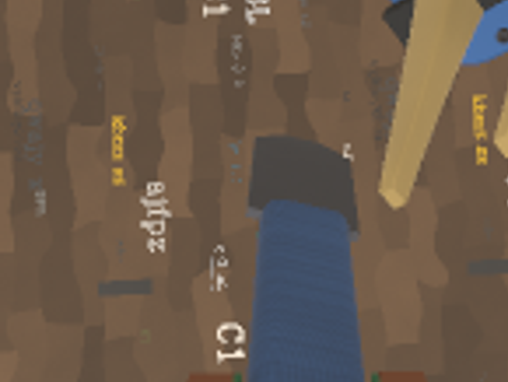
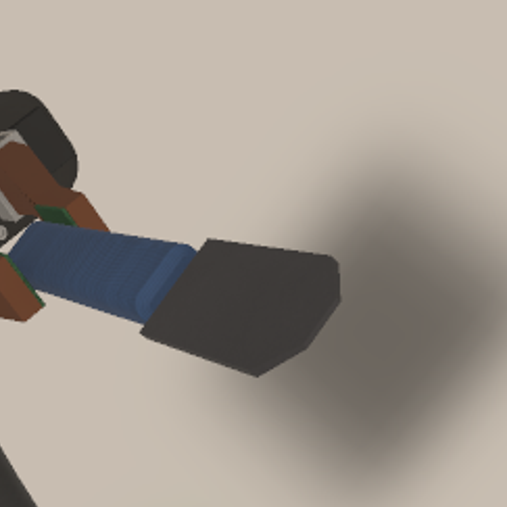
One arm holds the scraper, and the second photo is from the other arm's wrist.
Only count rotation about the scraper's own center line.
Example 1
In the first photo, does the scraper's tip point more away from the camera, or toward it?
Away

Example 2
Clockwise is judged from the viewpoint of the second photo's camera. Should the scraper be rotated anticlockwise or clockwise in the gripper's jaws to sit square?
Clockwise

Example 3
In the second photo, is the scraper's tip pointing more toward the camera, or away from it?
Toward
